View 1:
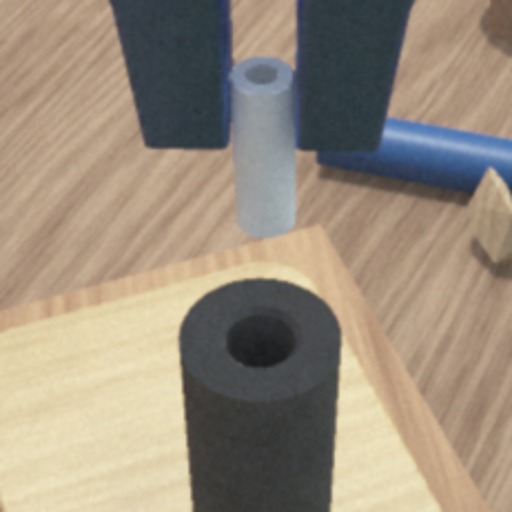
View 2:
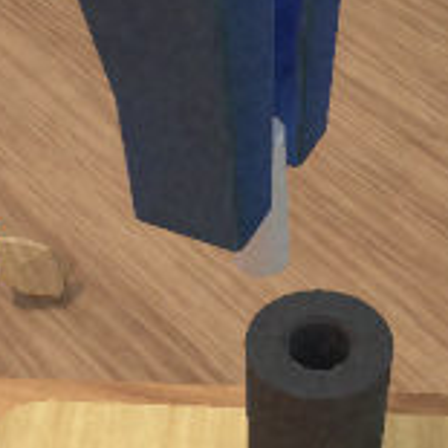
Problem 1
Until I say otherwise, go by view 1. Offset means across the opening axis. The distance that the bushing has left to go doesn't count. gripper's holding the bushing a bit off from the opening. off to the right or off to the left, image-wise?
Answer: to the right

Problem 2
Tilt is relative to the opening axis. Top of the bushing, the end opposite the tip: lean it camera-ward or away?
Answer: Camera-ward

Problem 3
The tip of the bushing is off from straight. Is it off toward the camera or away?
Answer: toward

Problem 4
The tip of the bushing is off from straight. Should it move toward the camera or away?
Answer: away

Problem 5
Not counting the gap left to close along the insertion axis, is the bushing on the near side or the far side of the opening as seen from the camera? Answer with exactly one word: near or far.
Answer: far
